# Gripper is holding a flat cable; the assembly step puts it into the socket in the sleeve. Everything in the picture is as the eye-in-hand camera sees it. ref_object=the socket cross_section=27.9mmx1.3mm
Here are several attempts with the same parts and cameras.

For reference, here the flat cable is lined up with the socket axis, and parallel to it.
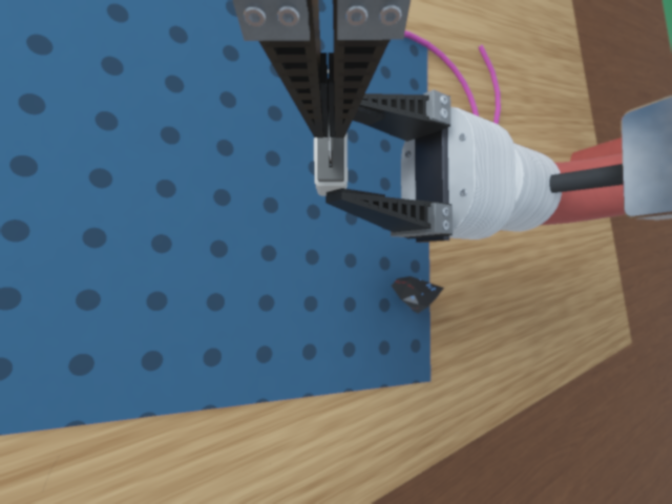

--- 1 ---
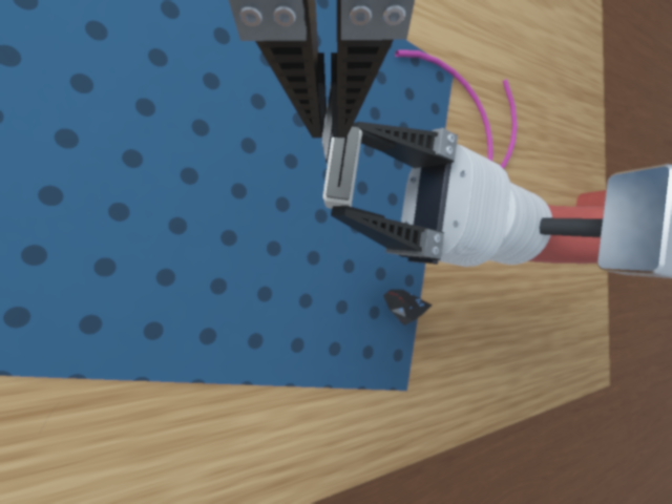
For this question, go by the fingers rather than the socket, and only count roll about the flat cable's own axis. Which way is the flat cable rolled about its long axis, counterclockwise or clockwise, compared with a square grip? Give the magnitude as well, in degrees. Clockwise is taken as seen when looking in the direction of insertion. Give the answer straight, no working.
8° clockwise

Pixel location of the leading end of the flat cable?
(331,137)

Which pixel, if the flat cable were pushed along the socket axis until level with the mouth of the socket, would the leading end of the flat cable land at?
(332,153)

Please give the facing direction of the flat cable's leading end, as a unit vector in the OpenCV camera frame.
[0.03, 0.04, 1.00]

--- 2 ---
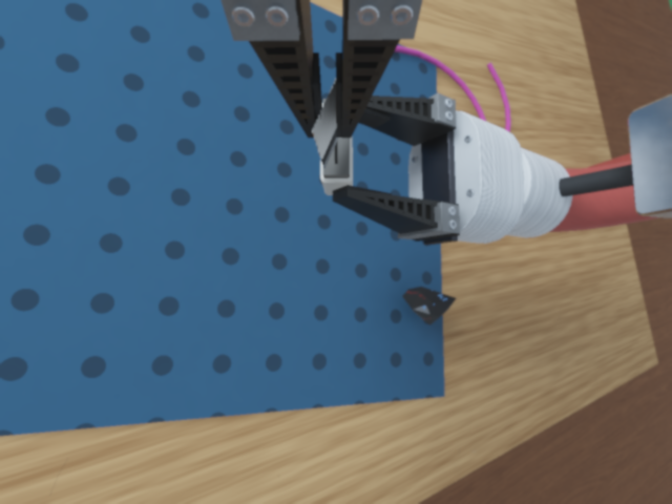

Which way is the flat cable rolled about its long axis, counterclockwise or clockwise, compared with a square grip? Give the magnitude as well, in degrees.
23° clockwise

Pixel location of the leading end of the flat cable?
(335,143)

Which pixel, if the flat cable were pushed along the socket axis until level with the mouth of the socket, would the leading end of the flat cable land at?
(336,148)

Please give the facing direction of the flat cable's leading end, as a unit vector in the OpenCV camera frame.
[0.10, 0.18, 0.98]

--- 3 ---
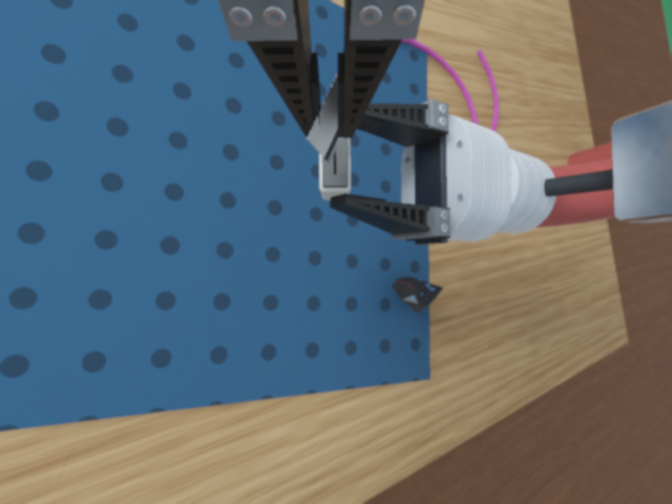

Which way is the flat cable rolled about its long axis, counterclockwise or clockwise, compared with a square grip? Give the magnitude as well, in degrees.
26° clockwise

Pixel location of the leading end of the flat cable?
(341,136)

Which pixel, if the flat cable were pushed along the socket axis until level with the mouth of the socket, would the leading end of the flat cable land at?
(340,145)

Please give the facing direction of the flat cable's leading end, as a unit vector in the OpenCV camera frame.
[0.21, 0.03, 0.98]

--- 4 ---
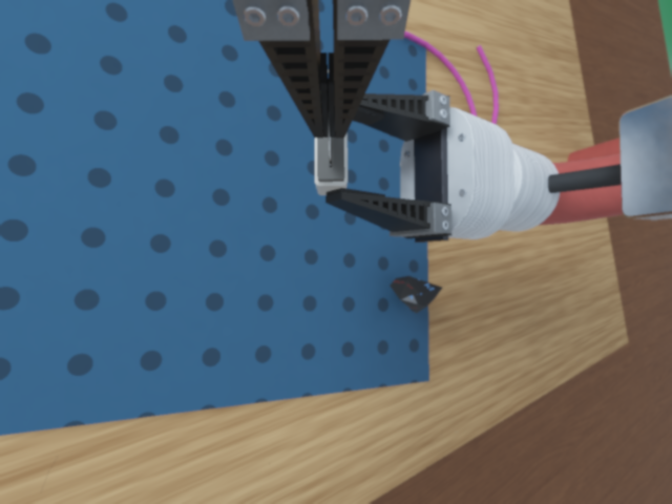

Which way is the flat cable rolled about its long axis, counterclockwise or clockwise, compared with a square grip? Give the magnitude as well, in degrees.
0°

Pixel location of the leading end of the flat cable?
(330,137)

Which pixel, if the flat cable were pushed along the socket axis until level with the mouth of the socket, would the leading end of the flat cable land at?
(330,138)

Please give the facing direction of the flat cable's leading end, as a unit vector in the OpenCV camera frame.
[0.01, 0.04, 1.00]

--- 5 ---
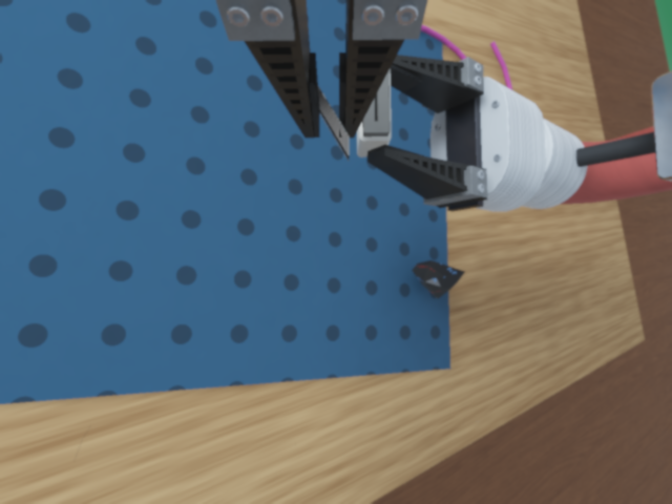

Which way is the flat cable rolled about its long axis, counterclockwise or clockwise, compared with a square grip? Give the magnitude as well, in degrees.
30° counterclockwise

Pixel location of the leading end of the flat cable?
(333,136)

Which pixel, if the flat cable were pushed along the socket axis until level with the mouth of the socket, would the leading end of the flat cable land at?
(334,140)

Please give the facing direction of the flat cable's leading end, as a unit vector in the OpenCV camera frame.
[0.04, 0.02, 1.00]

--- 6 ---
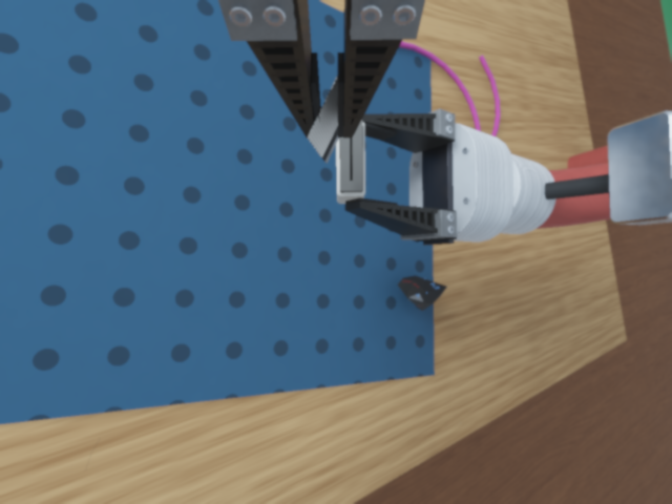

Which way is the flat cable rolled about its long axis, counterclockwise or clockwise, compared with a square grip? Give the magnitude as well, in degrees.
27° clockwise

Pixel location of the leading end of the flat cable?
(338,137)

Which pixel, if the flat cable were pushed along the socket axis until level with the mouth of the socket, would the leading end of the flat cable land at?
(338,155)

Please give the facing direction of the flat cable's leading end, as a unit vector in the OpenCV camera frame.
[0.17, 0.04, 0.98]

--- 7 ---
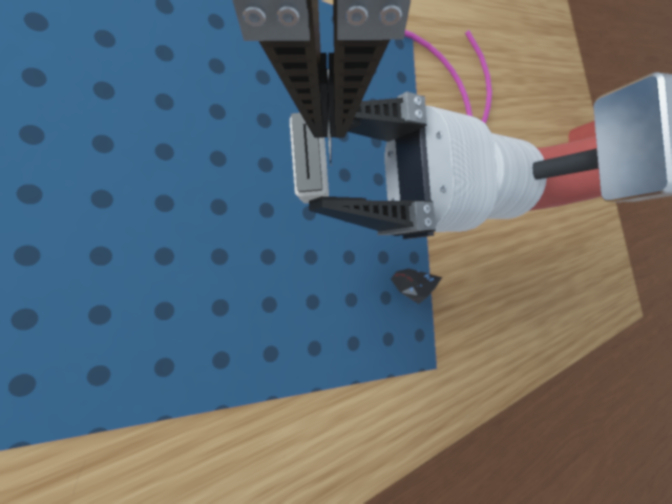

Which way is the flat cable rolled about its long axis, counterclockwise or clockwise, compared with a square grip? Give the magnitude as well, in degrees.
0°

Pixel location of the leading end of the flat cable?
(330,137)

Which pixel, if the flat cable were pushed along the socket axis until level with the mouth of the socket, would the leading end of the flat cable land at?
(331,144)

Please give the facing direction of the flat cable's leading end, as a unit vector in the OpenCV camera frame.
[0.01, 0.04, 1.00]
